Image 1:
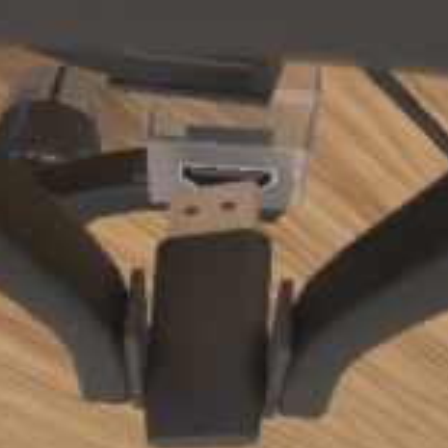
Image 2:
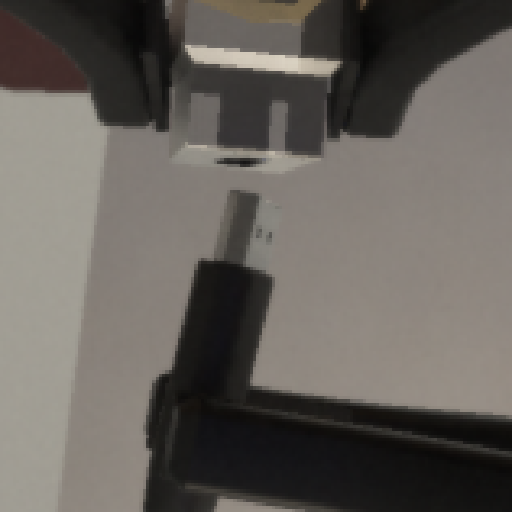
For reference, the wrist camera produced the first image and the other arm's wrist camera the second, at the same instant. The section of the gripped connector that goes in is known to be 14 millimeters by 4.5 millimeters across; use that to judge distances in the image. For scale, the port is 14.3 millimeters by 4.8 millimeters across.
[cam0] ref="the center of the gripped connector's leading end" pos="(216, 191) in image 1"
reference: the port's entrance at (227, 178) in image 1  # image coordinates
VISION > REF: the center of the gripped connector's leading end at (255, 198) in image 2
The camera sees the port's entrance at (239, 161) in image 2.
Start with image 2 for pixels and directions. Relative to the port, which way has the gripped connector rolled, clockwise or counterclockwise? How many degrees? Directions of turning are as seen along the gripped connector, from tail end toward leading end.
Counterclockwise, 22°
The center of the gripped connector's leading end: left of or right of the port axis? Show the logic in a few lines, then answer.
Leading end at (255, 198), port at (239, 161)
Gap along the axis ≈ 4.6 mm
Pushed straight in, it lands at (258, 162)
Its miss has a component of 19.1 px right
Scale that way ≈ 7.94 px/mm
Offset = 19.1 / 7.94 = 2.4 mm
Answer: Right
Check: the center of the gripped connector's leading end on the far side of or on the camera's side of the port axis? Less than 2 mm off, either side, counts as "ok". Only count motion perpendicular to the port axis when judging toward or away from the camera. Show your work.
Image 2: leading end at (255, 198), port at (239, 161)
Image 1: leading end at (216, 191), port at (227, 178)
Let g be the gap along the axis, d the offset away from image 2's camera, and s the offset to the right in image 2
s ≈ 2.4 mm
In image 2 it looks 4.4 mm out along the axis: 1.0 g + 0.09 d = 4.4
In image 1 it looks -1.5 mm across the axis (right is positive): 0.99 d - 0.15 s = -1.5
Solving: g = 4.5 mm, d = -1.2 mm
Answer: ok
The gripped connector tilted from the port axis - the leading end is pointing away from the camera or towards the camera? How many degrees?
Away, 1°
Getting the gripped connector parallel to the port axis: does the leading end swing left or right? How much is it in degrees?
Left, 9°
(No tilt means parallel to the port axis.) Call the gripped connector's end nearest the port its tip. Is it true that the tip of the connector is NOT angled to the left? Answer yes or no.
yes
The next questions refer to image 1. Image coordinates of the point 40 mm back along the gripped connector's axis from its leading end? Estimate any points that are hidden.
(201, 436)
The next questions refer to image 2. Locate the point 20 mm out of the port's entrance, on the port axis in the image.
(226, 318)
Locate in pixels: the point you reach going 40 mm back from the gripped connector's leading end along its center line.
(181, 504)
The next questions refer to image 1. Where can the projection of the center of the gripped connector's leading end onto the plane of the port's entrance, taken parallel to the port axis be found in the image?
(218, 168)
